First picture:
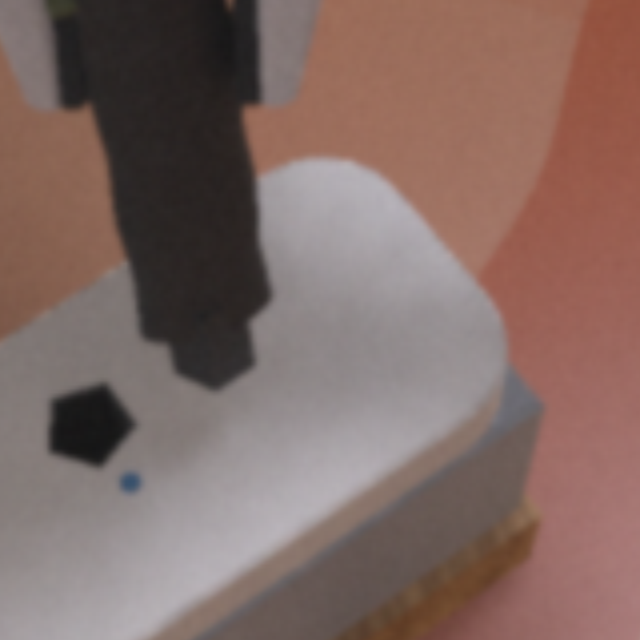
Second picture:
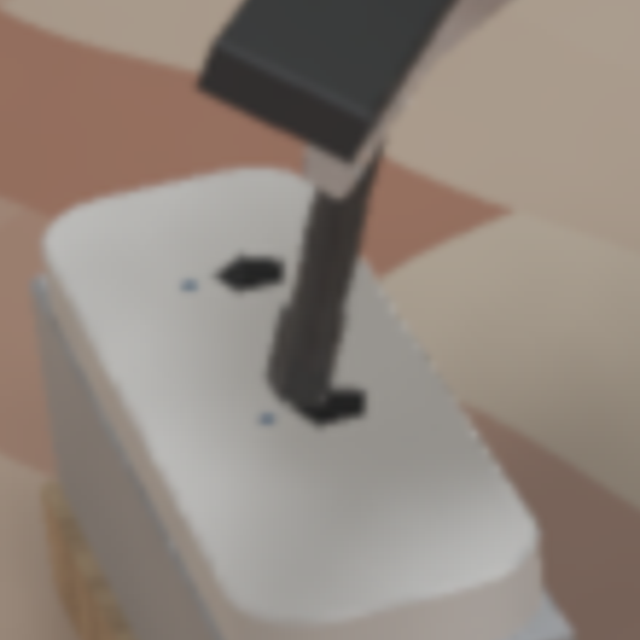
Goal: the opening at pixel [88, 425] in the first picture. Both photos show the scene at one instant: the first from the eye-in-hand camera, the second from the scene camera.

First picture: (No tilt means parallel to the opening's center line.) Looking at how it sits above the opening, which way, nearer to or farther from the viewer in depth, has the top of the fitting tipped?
Away from the viewer
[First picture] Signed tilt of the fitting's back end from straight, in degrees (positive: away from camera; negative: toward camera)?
+16.0°
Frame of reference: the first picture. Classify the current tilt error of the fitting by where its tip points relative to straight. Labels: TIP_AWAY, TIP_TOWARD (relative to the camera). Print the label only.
TIP_TOWARD
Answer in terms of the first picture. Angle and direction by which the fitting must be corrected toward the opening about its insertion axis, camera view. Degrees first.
13.5° counterclockwise
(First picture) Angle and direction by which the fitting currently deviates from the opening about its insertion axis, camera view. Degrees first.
13.5° clockwise
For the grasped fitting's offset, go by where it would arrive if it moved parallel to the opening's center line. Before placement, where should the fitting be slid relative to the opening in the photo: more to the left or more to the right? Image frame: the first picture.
It should be slid more to the left.
